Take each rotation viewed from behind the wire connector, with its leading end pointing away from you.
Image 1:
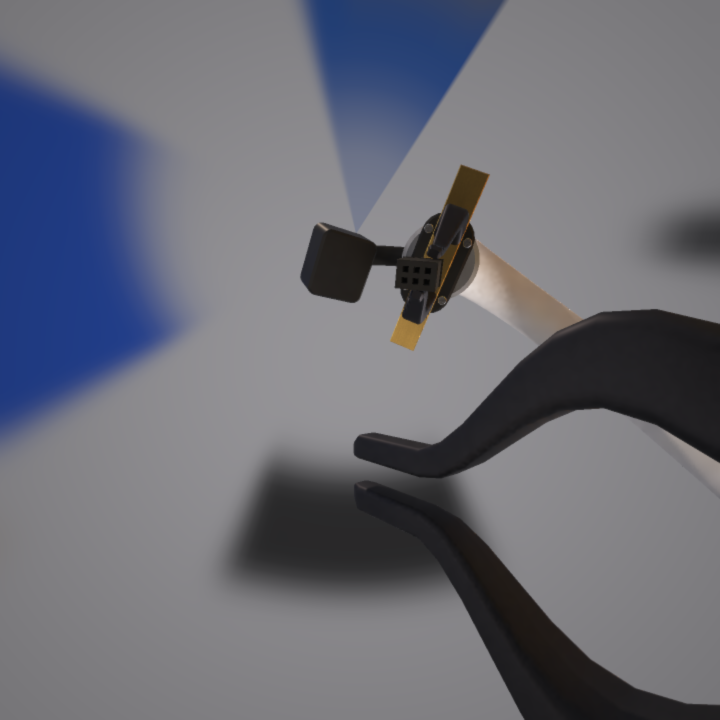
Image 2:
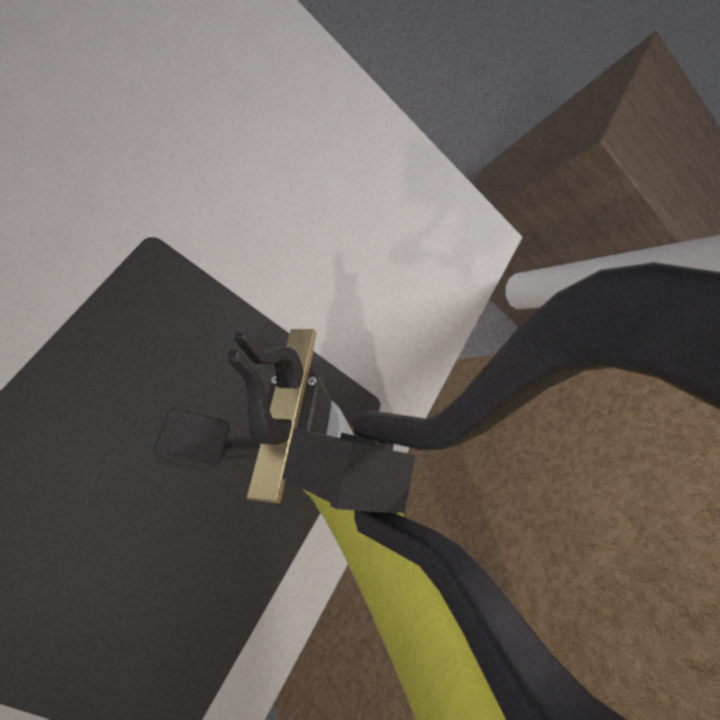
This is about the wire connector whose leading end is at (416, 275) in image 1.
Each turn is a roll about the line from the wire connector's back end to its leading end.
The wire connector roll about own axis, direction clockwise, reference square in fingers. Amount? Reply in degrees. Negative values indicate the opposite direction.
16.3
